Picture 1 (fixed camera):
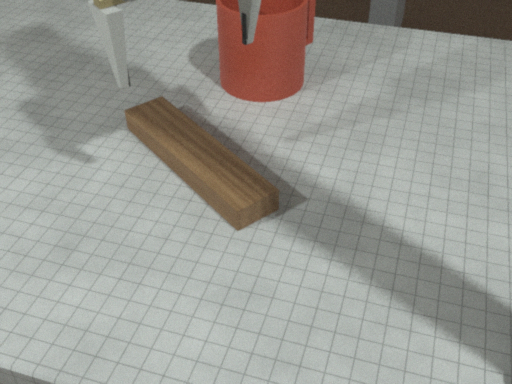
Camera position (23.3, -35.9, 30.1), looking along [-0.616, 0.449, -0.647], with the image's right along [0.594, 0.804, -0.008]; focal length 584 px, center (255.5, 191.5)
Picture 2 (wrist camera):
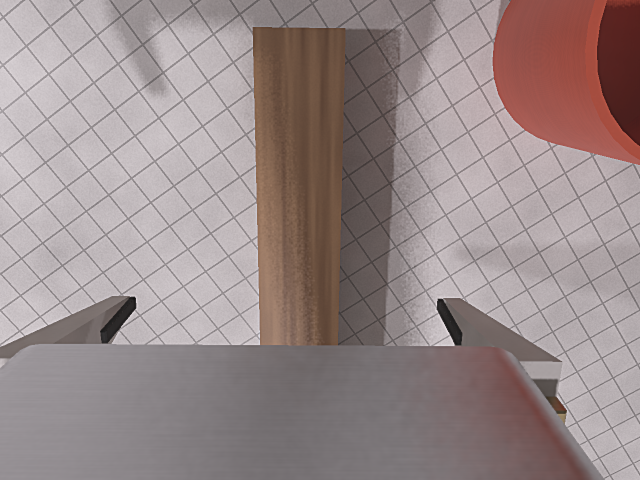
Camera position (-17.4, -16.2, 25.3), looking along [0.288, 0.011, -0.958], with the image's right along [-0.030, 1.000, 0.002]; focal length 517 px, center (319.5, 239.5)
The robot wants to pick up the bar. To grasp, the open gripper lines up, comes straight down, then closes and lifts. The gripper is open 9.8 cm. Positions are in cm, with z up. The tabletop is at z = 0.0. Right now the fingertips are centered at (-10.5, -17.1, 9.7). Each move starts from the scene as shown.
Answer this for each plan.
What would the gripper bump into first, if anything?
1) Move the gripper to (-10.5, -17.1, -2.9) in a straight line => The table
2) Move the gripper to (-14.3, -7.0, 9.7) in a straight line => Nothing
